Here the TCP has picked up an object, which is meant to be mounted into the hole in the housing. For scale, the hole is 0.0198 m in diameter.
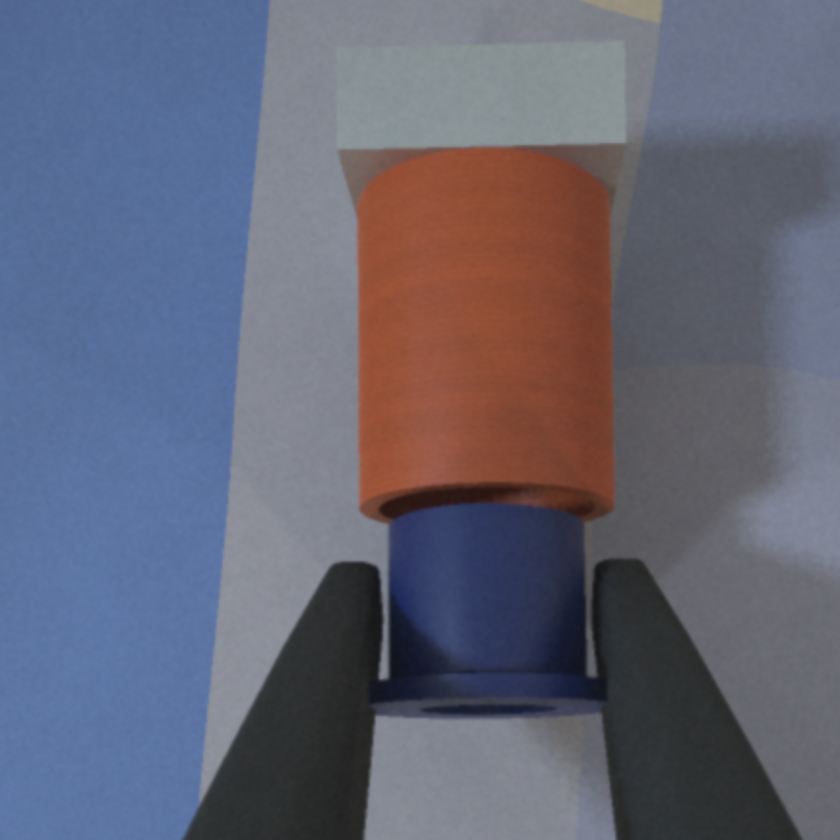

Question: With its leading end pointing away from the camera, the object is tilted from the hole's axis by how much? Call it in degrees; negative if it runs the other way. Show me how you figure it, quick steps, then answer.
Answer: If it were straight, the object would be seen about 80° from end-on
It's seen about 76° from end-on
Its rear end leans 80 - 76 = 4° nearer to the camera, so its leading end points further from the camera
So: 4
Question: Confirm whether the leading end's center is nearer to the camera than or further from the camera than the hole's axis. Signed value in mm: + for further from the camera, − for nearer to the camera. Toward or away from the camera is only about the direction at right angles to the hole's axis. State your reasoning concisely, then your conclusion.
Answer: Leading end at (486, 529), hole at (486, 510)
Gap along the axis ≈ 1.7 mm
Pushed straight in, it lands at (486, 510)
Its miss has a component of 0.1 px further from the camera
Scale that way ≈ 2.12 px/mm
Offset = 0.1 / 2.12 = 0.0 mm
So: 0.0
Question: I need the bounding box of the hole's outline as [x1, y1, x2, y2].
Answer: [378, 486, 595, 529]
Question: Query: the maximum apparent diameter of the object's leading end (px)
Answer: 196 px
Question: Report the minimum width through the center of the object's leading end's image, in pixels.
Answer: 47 px
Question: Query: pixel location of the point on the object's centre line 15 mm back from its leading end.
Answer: (488, 692)
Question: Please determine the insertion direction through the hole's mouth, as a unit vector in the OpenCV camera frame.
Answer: [-0.01, -1.00, 0.05]
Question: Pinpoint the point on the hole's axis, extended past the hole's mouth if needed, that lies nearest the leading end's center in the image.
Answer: (487, 529)
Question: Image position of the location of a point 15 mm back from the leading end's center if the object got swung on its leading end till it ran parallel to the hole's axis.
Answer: (488, 693)
